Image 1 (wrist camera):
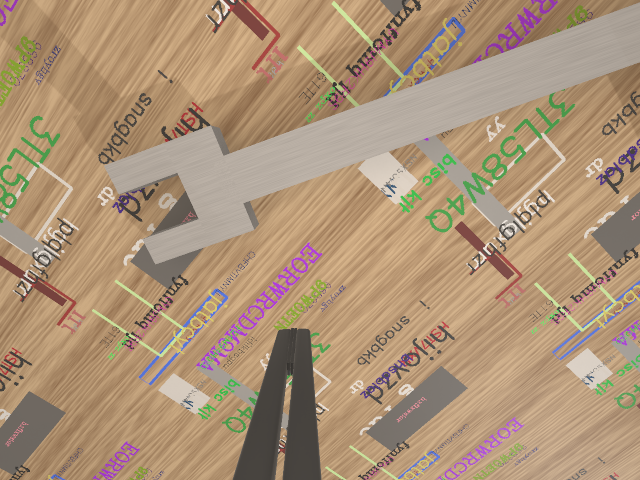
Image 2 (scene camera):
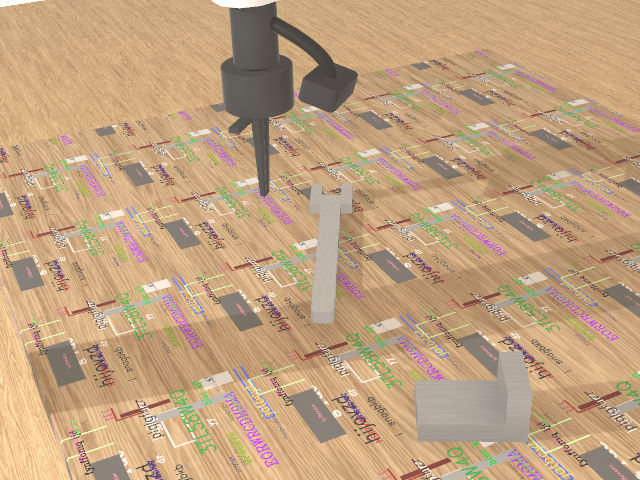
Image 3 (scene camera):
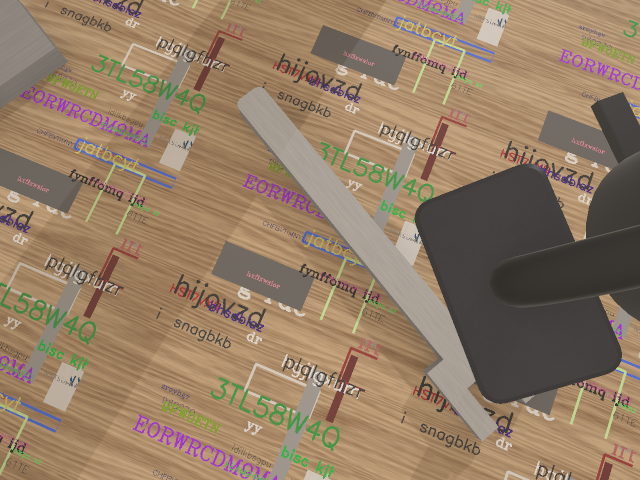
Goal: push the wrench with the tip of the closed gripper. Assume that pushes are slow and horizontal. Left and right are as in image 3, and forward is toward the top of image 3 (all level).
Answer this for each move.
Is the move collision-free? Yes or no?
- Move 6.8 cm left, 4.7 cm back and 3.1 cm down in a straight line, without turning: No
